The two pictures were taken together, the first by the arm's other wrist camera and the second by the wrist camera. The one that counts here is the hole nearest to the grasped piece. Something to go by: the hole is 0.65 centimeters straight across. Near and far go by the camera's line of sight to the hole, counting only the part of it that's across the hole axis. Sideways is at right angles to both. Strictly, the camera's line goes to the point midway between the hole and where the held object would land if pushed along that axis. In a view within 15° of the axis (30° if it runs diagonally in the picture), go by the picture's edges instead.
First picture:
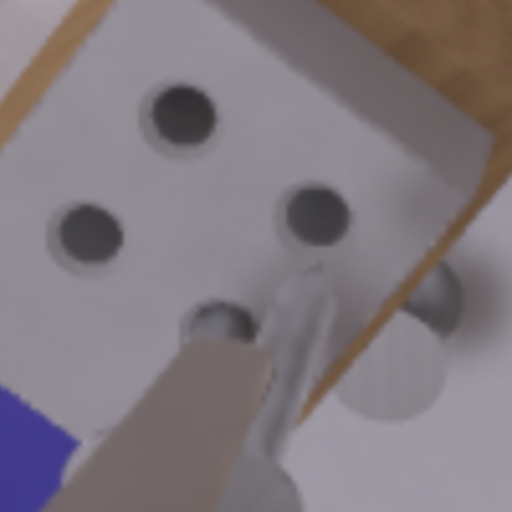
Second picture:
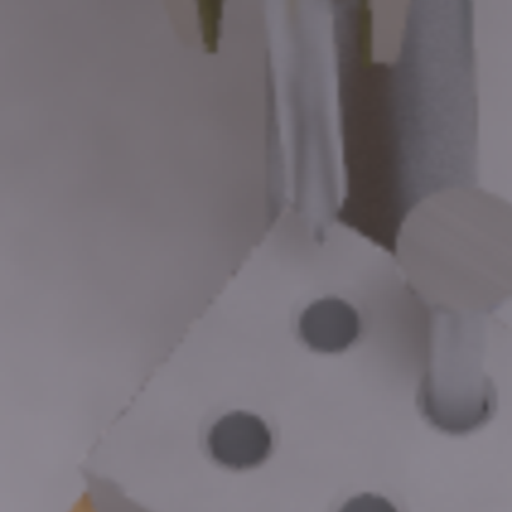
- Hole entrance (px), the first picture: (315, 220)
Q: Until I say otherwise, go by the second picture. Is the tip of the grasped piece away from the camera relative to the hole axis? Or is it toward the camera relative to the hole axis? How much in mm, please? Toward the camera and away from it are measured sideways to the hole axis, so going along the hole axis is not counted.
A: Away, 2.8 mm
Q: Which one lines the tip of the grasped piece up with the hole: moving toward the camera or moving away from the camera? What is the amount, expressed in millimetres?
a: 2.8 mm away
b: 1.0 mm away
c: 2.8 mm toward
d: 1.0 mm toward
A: c
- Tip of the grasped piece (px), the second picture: (321, 240)
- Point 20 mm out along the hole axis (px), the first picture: (269, 310)
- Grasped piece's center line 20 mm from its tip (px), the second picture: (309, 117)
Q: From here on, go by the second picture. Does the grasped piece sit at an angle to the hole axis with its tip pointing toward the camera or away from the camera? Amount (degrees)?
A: Toward, 2.6 degrees
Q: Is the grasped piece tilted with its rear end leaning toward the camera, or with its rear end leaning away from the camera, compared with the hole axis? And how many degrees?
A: Away, 2.6 degrees
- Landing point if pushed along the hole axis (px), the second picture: (325, 296)
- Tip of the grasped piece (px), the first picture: (320, 267)
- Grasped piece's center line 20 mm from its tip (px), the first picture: (281, 364)
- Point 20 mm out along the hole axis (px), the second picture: (322, 217)
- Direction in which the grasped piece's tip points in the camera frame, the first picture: [0.03, -0.24, 0.97]
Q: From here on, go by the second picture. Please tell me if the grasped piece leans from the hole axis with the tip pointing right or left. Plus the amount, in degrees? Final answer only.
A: Right, 1.0 degrees
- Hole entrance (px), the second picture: (329, 319)
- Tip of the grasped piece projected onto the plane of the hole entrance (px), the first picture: (343, 219)
